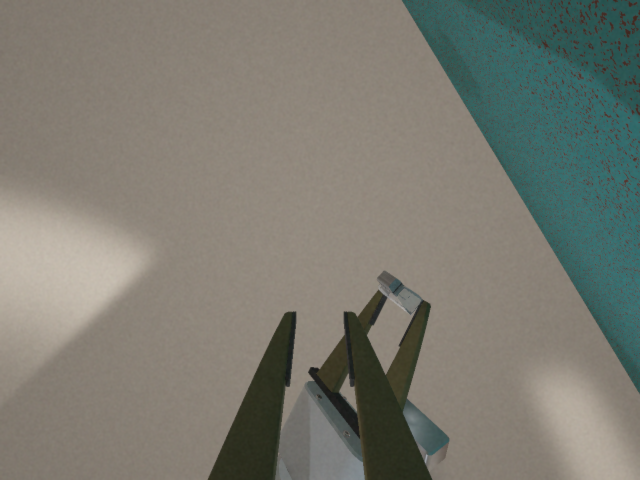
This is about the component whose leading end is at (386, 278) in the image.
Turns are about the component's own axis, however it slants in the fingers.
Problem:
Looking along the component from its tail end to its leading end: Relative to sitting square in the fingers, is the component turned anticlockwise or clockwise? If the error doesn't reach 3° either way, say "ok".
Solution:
anticlockwise

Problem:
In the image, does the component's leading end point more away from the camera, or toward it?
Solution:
toward
